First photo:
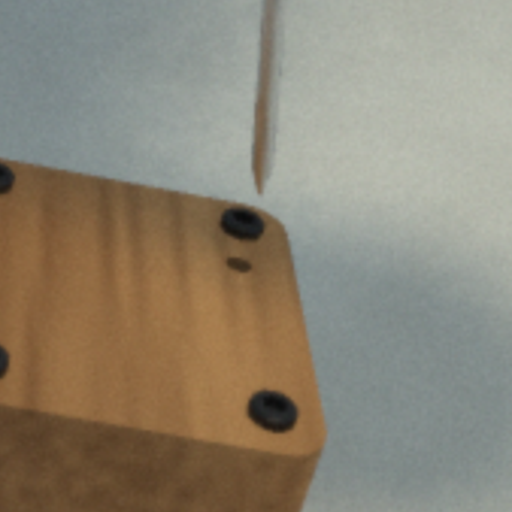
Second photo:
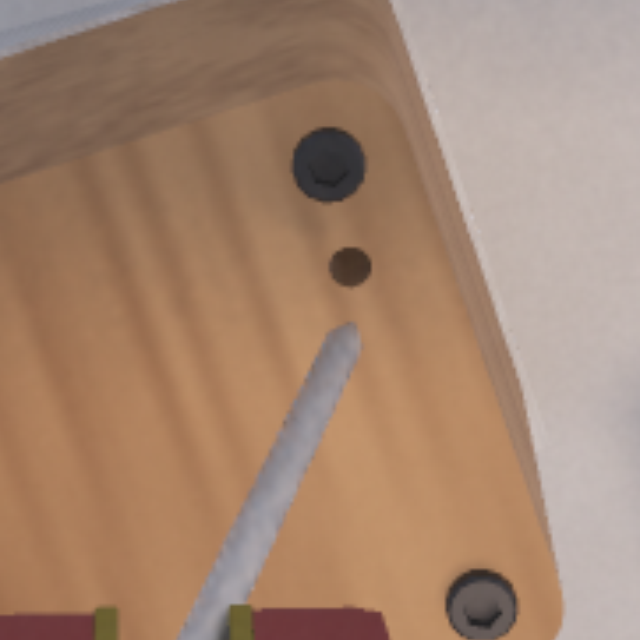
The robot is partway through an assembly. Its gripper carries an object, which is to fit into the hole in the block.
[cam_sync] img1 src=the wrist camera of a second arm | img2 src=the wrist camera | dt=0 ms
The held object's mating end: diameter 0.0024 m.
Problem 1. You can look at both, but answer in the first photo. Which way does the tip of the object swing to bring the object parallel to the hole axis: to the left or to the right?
Left
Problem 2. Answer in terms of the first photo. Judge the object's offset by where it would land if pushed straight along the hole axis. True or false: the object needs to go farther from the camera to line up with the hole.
True
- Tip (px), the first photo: [260, 194]
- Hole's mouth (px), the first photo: [238, 264]
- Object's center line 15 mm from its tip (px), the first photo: [269, 70]
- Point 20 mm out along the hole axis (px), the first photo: [287, 108]
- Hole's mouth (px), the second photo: [350, 267]
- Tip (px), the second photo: [352, 324]
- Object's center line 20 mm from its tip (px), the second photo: [292, 450]
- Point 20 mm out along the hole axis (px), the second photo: [355, 368]
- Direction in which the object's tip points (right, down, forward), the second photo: [0.24, -0.27, 0.93]
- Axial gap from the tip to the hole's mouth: 9.5 mm
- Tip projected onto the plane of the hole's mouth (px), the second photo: [350, 277]
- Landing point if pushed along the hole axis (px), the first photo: [237, 267]
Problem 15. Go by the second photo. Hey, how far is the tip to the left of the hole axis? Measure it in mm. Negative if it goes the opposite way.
0.0
